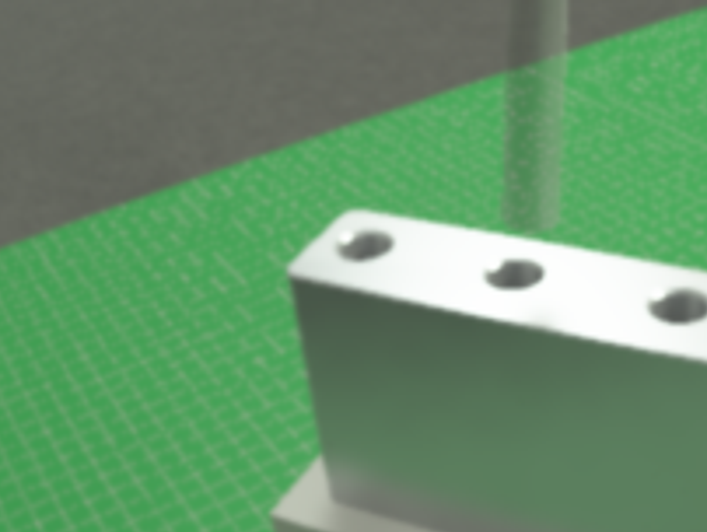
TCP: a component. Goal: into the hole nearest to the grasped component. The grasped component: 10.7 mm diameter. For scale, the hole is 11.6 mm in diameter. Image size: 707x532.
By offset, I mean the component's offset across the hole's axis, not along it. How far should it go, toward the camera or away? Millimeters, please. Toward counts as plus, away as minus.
-3 mm
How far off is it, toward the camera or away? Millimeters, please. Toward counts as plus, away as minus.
+3 mm
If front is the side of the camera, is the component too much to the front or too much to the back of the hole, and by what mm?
Too much to the front, 3 mm.
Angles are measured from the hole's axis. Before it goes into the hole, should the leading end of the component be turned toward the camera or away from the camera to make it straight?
away
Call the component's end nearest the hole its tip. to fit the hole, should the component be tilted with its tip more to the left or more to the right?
right
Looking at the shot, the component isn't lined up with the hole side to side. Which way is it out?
Right
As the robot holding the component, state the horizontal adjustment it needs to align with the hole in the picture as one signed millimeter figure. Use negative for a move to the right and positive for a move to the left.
+4 mm
